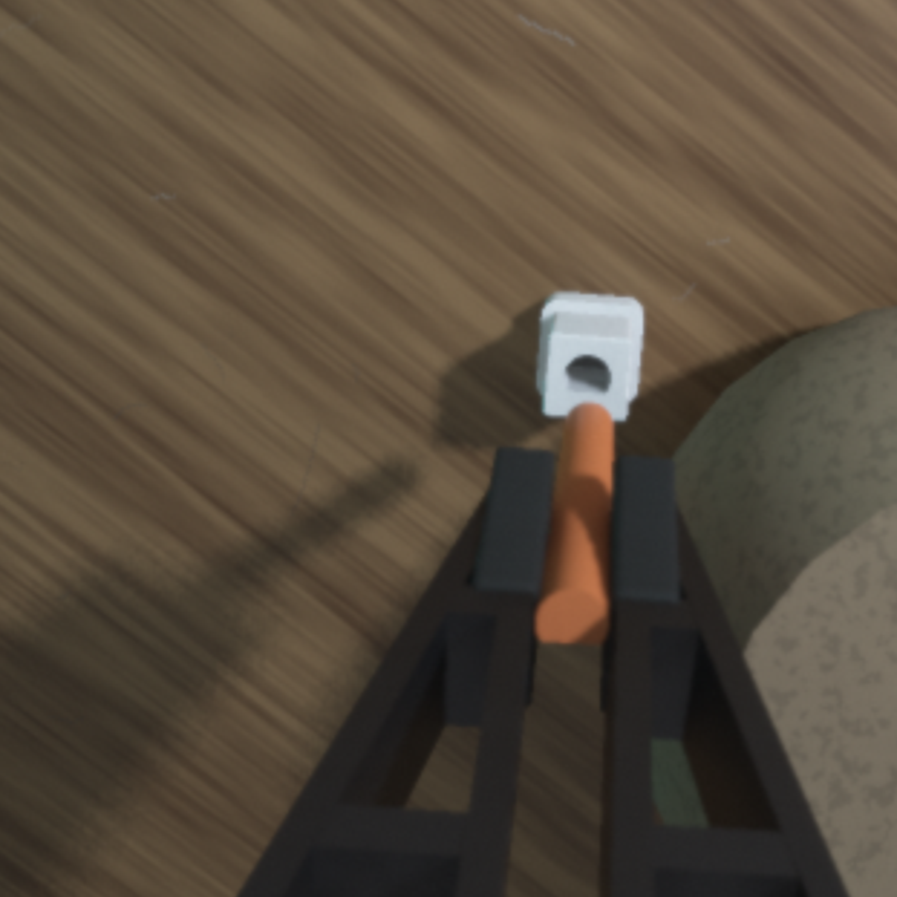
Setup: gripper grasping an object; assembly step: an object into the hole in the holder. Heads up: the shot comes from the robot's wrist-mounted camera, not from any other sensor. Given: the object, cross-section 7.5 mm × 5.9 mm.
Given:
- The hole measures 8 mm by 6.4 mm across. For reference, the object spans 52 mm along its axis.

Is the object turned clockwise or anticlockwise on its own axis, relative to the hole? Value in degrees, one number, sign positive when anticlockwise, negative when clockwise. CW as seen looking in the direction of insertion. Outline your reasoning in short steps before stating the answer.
Across its tip, its midline runs from [564, 423] to [612, 427]
Matched to the hole, that would run from [564, 423] to [612, 427]
So it's rolled about 0°
=> 0
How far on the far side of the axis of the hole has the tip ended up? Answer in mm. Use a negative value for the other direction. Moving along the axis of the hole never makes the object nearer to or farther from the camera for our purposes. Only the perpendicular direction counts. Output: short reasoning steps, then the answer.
Tip at [588, 425], hole at [587, 378]
Gap along the axis ≈ 11.6 mm
Pushed straight in, it lands at [591, 397]
Its miss has a component of 19.0 px further from the camera
Scale that way ≈ 5.94 px/mm
Offset = 19.0 / 5.94 = 3.2 mm
=> 3.2
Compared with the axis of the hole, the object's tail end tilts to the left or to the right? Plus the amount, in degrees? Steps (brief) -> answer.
Tip at [588, 425]
50 mm back along its center line: [572, 613]
If it were straight, that would be at [572, 613]
The difference has a component of 0.0 px to the right
At about 9.47 px/mm, that's 0.0 / 9.47 = 0.0 mm
Its tail end leans asin(0.0 / 50) = 0° that way
=> 0°
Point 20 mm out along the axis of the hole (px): [582, 426]
